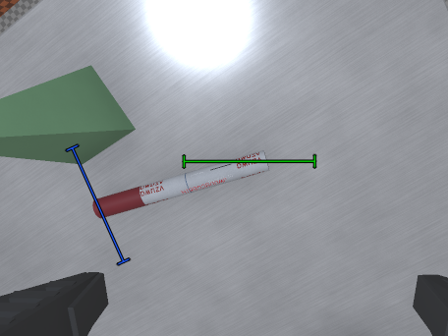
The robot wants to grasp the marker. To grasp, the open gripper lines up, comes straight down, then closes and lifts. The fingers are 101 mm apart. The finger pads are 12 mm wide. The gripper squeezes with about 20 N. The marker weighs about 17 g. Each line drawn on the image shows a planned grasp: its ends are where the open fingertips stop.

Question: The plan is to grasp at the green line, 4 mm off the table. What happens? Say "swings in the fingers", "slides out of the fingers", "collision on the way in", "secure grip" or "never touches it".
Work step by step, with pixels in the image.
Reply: Open fingertips: (184, 161) and (314, 161)
Way in: clear.
The fingers overlap it by 12 mm from their tips.
They meet a corner or a slope.
That's too steep for friction to hold.
Answer: slides out of the fingers
